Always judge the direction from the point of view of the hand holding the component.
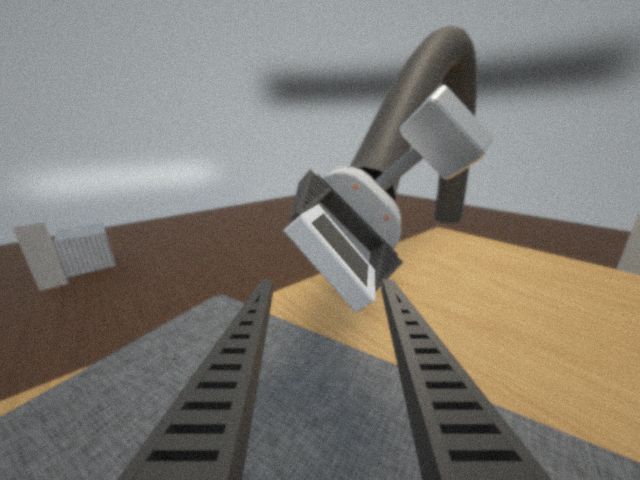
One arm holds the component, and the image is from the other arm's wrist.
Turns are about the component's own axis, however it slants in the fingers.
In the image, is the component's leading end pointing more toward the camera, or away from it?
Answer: toward
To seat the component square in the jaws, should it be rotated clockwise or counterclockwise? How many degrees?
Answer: 4° clockwise
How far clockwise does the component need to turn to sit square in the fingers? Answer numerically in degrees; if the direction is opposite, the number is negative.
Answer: +4
